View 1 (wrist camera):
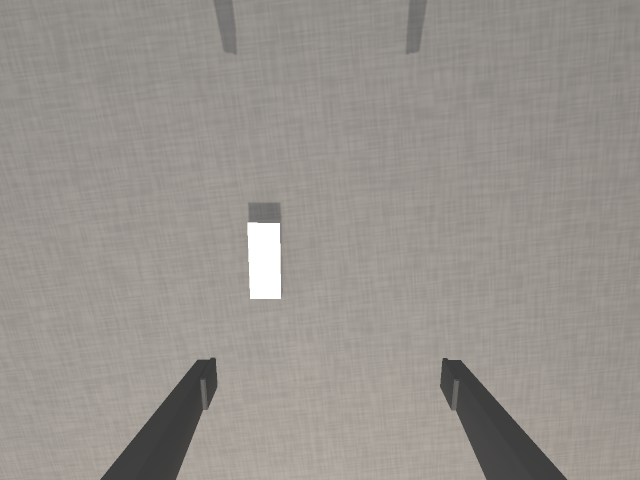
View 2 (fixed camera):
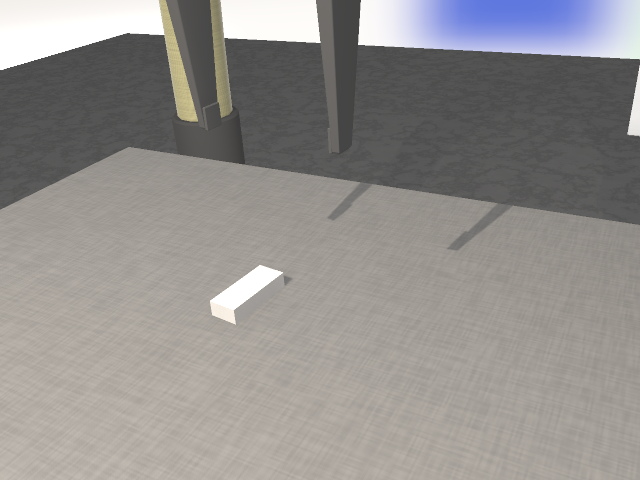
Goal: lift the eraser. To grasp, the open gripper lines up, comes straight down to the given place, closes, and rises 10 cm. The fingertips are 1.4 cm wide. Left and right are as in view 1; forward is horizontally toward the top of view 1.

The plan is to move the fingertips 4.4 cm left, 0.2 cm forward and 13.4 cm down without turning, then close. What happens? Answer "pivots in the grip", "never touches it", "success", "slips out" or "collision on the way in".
success

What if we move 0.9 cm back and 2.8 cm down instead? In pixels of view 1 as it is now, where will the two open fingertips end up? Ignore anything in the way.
[232, 355] and [422, 355]

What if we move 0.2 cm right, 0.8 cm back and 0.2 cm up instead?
[220, 391] and [445, 392]
